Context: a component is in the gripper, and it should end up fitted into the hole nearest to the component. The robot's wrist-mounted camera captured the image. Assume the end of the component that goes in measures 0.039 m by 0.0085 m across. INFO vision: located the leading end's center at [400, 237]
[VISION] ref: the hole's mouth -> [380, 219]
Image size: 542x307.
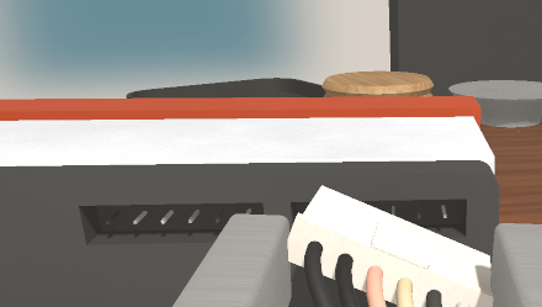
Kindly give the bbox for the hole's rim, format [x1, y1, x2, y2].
[290, 199, 466, 240]
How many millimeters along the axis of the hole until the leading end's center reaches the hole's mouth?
10.3 mm
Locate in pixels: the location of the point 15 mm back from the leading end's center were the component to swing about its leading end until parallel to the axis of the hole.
[401, 263]
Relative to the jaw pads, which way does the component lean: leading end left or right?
Right
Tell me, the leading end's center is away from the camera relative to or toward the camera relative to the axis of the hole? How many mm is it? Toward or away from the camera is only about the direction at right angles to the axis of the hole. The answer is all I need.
0.6 mm away
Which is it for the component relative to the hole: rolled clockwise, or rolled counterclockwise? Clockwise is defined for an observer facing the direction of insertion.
Clockwise
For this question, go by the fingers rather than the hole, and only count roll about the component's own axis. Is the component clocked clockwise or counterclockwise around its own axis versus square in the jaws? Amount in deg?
20.4° clockwise
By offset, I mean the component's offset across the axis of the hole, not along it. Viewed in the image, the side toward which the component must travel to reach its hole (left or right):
Left
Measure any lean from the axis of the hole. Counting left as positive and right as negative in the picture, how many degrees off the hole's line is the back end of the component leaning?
5.4°
